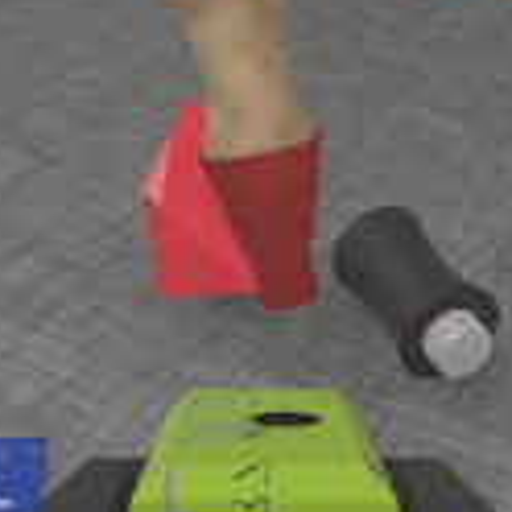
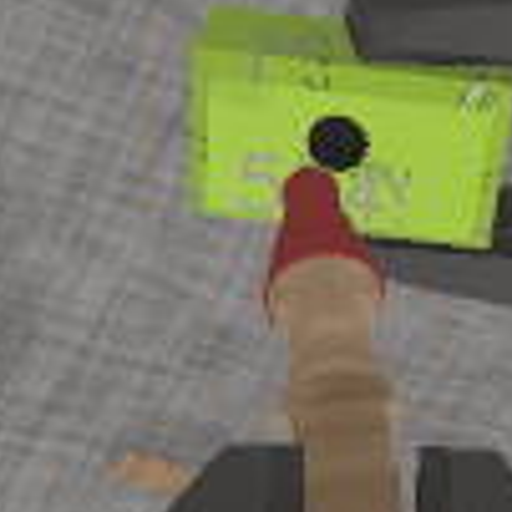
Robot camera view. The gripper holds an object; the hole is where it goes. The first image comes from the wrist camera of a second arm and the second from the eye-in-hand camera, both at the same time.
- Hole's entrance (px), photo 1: [285, 419]
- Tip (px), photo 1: [290, 300]
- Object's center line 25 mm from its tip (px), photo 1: [240, 53]
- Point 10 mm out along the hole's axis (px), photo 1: [285, 321]
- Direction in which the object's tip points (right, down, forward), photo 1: [0.19, 0.93, 0.32]
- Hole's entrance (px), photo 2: [337, 143]
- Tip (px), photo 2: [309, 187]
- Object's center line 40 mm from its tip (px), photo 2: [350, 495]
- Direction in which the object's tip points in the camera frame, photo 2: [-0.12, -0.70, 0.71]
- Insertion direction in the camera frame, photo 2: [0.07, -0.53, 0.84]
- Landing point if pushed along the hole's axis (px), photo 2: [321, 138]
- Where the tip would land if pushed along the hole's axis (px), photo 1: [289, 415]
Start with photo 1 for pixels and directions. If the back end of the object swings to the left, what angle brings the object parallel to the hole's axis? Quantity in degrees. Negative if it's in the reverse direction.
-11
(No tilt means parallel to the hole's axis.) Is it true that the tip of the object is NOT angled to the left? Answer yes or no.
yes
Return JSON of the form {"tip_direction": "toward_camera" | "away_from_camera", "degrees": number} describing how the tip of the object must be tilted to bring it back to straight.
{"tip_direction": "toward_camera", "degrees": 13}
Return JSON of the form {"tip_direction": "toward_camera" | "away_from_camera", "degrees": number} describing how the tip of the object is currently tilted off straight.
{"tip_direction": "away_from_camera", "degrees": 13}
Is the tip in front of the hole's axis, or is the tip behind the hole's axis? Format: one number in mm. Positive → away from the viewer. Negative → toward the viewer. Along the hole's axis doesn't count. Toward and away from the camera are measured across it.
1.9
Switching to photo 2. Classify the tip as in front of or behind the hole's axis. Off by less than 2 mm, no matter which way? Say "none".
none
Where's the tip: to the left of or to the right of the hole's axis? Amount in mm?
Left, 2.0 mm
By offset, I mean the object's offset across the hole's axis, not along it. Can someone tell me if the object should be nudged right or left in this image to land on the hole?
It should be nudged right.
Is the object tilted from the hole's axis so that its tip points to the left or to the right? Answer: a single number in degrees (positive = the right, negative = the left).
-13
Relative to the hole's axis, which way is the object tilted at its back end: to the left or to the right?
Right
